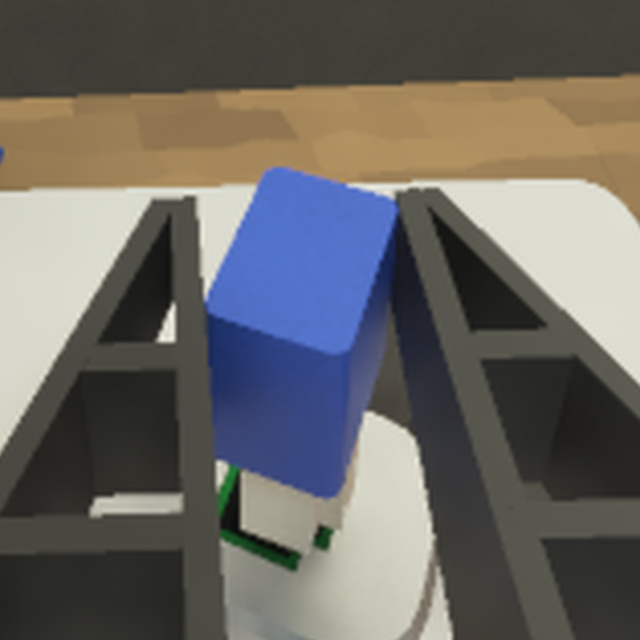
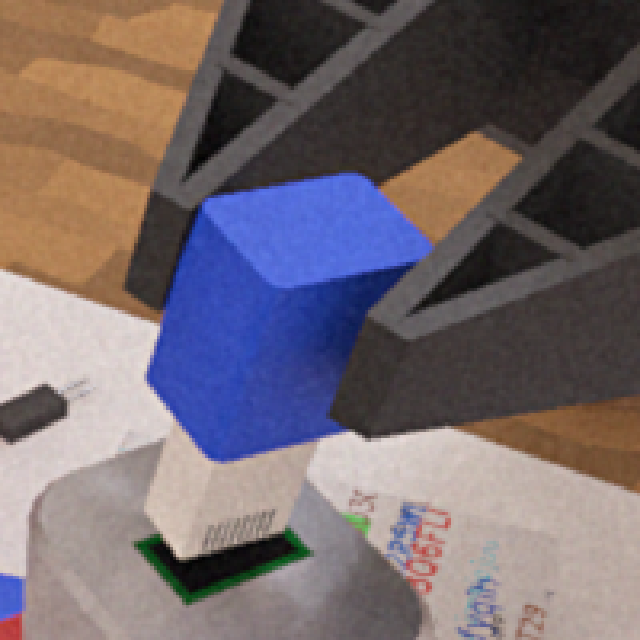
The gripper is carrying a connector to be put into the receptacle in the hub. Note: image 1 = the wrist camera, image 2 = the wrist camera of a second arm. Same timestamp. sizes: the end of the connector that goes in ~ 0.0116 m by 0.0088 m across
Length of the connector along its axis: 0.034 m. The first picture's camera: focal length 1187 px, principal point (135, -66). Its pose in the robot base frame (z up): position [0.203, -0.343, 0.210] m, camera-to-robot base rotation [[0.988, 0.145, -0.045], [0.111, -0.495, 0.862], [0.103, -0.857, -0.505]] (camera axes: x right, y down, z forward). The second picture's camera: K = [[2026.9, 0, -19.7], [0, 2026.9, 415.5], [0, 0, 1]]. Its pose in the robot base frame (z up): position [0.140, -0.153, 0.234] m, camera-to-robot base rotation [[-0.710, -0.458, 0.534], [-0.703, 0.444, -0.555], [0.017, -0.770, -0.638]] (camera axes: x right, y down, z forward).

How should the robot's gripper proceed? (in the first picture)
Tilt the connector's top 7° right and 7° to the far side, pivoting on its lower end. Shift the connector 2 mm left. Then push it straight in.
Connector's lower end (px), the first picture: (293, 489)
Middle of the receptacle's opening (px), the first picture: (270, 490)
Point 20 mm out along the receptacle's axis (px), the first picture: (306, 353)
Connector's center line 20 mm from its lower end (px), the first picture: (299, 362)
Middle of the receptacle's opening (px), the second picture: (223, 549)
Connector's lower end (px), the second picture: (213, 522)
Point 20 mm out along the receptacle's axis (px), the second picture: (244, 380)
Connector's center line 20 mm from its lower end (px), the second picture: (271, 360)
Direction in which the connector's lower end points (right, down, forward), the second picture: [-0.18, 0.73, 0.66]
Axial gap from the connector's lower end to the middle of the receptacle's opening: 2 mm
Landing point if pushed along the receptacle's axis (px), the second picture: (211, 535)
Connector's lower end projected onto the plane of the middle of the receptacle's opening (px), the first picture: (290, 499)
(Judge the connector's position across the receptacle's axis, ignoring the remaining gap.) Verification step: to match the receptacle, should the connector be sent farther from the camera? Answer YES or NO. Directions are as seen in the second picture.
NO
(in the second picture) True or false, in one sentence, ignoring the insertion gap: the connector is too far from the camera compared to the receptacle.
True, it is too far from the camera.
